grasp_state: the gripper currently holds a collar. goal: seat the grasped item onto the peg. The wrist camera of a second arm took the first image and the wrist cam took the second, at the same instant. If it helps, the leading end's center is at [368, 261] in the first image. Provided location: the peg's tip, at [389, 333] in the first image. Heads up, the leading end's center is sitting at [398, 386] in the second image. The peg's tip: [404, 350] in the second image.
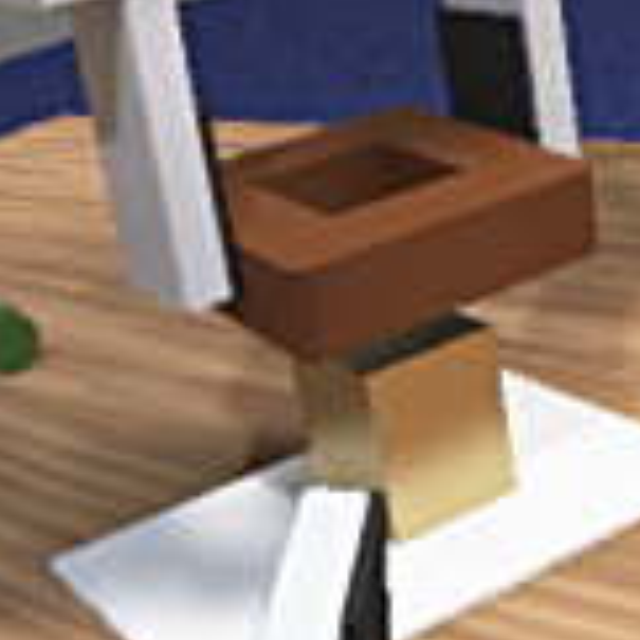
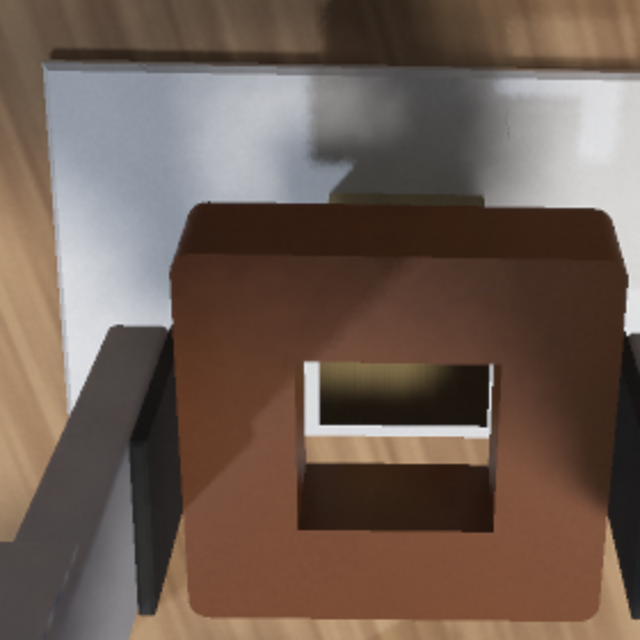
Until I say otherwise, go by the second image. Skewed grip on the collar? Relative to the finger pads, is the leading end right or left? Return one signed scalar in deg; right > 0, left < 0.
0
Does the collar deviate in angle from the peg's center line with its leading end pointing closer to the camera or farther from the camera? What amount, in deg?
4° closer
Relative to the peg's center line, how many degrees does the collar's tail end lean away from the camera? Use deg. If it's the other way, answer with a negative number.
4
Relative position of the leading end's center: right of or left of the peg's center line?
Left
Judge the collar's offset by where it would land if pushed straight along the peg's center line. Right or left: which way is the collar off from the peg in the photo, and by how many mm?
Left, 0.8 mm
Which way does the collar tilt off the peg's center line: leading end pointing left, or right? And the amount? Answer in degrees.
0°
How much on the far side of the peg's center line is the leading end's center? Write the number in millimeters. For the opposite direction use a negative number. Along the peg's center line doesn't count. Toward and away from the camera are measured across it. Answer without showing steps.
-1.1
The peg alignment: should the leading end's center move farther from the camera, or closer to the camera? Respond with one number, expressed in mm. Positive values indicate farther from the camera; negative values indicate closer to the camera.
1.1
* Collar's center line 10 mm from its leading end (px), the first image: [360, 201]
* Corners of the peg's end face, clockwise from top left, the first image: [287, 341], [409, 294], [493, 325], [365, 377]
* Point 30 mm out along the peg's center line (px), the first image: [357, 152]
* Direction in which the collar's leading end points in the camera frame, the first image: [0.08, 0.91, 0.41]
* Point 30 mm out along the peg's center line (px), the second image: [403, 466]
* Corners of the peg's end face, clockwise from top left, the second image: [318, 270], [494, 272], [487, 426], [318, 424]
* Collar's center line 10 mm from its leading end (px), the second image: [397, 430]
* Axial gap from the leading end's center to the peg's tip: 12.2 mm
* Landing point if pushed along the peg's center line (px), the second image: [399, 343]
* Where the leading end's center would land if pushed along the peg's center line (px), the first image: [381, 333]
